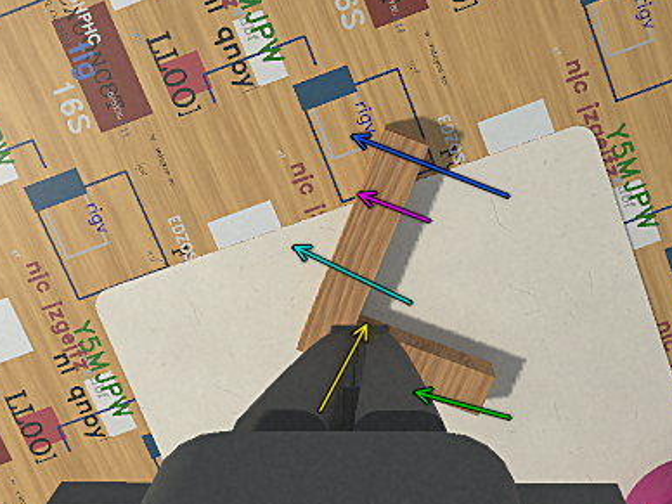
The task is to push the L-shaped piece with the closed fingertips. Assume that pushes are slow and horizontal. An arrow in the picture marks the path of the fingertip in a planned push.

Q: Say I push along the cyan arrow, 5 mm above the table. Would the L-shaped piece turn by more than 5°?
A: No.
